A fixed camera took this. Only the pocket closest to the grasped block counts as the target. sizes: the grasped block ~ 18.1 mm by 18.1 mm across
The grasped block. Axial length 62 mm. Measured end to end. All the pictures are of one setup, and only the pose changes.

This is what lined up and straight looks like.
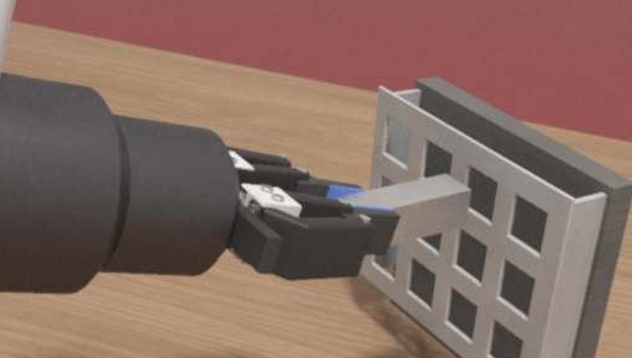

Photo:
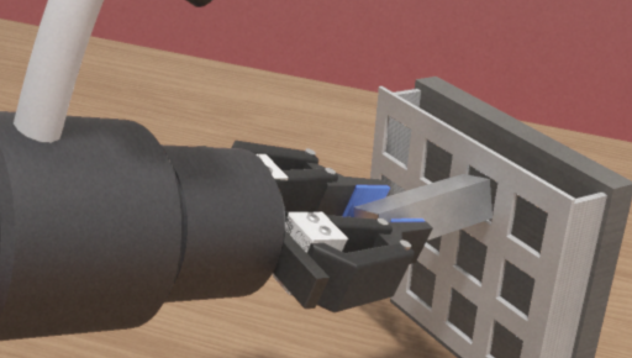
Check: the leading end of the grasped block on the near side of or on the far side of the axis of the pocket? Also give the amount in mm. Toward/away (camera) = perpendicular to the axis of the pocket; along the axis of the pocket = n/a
0 mm
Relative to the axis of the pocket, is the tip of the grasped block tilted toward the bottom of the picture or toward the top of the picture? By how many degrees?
3.4° up
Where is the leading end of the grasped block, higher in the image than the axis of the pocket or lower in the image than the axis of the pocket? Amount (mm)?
0 mm
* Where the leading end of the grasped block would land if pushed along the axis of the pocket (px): (479, 195)

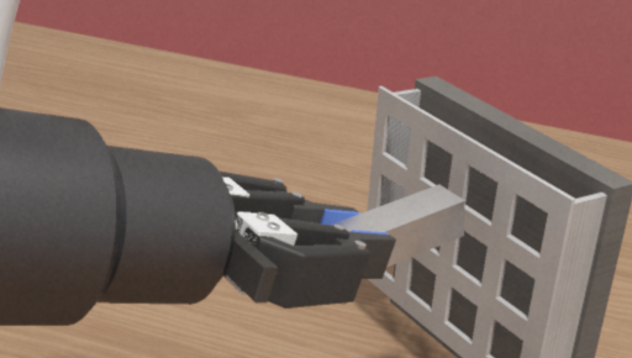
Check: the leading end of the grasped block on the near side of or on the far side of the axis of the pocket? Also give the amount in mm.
1 mm to the far side
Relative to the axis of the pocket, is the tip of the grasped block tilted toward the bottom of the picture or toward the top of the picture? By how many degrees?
6.5° up
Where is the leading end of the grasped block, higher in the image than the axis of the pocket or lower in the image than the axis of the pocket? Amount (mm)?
4 mm lower
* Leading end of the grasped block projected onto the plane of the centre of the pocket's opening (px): (479, 203)

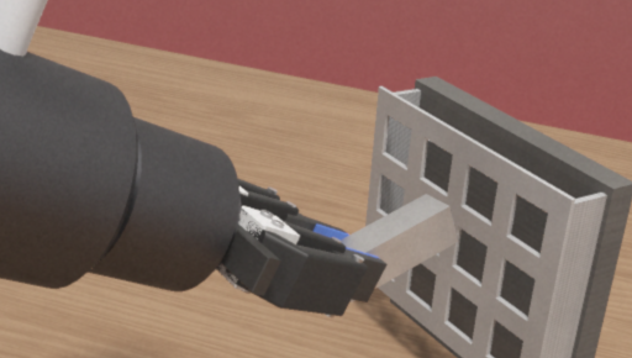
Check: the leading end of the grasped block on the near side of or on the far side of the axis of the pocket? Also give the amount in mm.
5 mm to the near side
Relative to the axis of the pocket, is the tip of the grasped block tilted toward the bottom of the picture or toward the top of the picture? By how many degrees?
13.9° up
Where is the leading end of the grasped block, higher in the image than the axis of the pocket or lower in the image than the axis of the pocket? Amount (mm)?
6 mm lower
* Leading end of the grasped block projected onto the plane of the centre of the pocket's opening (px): (489, 206)
